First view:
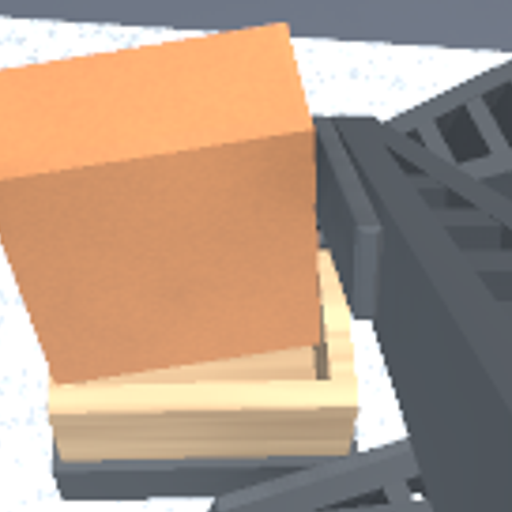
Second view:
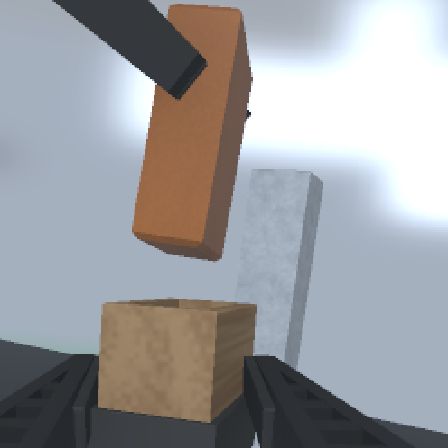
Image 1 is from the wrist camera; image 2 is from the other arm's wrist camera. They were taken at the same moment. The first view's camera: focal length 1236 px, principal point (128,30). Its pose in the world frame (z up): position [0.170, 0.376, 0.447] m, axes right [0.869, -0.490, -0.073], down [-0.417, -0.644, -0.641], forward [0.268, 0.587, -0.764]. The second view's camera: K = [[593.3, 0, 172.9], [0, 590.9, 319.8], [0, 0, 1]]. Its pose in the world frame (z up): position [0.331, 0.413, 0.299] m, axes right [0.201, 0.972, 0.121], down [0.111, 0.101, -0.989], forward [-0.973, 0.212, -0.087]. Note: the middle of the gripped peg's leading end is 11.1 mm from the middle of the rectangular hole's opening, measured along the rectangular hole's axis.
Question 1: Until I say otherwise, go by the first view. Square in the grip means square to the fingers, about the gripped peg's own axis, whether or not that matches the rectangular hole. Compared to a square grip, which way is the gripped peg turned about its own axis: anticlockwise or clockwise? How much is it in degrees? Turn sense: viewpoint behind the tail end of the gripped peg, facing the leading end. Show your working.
Across its leading end, its midline runs from (62,337) to (299,299)
Square in the fingers, that would run from (62,324) to (301,312)
So it's rolled about 7° anticlockwise
=> 7° anticlockwise
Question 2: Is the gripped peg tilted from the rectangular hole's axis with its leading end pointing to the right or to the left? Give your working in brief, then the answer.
Leading end at (180,318)
30 mm back along its center line: (154,183)
If it were straight, that would be at (173,205)
The difference has a component of 18.5 px to the left
At about 9.25 px/mm, that's 18.5 / 9.25 = 2.0 mm
Its tail end leans asin(2.0 / 30) = 4° that way, so its leading end points to the right
=> Right
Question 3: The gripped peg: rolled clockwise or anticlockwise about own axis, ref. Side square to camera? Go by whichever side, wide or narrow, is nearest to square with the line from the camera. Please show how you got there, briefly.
Across its leading end, its midline runs from (62,337) to (299,299)
Square to the camera, that would run from (63,341) to (298,295)
So it's rolled about 2° clockwise
=> Clockwise
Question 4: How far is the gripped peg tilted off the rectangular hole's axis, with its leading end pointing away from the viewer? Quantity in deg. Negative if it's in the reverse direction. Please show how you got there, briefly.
If it were straight, the gripped peg would be seen about 23° from end-on
It's seen about 29° from end-on
Its tail end leans 29 - 23 = 6° away from the viewer, so its leading end points toward the viewer
=> -6
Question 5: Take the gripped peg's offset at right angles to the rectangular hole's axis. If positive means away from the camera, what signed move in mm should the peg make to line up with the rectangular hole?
+3.3 mm
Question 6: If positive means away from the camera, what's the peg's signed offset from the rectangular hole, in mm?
-3.3 mm
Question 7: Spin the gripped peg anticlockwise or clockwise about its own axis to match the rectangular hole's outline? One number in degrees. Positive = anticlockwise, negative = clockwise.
-6
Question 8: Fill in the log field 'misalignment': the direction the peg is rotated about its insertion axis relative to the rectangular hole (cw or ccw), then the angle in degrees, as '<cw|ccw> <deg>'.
ccw 6
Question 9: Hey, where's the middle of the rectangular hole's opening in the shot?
(199,328)
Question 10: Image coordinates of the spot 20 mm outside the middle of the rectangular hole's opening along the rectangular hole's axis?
(196,263)
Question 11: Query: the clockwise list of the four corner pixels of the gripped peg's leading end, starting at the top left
(59,296), (290,259), (308,341), (65,379)
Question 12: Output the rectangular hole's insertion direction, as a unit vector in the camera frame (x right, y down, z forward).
[0.06, 0.59, 0.80]
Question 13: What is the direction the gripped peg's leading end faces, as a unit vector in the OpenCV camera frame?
[0.13, 0.66, 0.74]
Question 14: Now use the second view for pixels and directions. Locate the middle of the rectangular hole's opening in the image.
(189,303)
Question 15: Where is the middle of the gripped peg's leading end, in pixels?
(180,251)
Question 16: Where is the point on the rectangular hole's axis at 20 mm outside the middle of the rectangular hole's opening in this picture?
(194,210)
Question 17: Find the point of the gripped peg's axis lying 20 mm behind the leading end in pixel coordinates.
(196,161)
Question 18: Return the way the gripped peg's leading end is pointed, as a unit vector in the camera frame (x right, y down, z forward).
[-0.17, 0.98, 0.04]
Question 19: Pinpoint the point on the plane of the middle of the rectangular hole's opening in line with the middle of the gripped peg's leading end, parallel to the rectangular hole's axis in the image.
(177,302)
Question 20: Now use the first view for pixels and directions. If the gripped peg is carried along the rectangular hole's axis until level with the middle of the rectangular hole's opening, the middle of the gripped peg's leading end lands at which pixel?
(182,352)
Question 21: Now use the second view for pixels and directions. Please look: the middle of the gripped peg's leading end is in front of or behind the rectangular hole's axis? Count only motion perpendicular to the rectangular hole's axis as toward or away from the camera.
Behind
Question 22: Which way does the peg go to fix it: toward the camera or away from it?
Toward the camera, 3.1 mm.
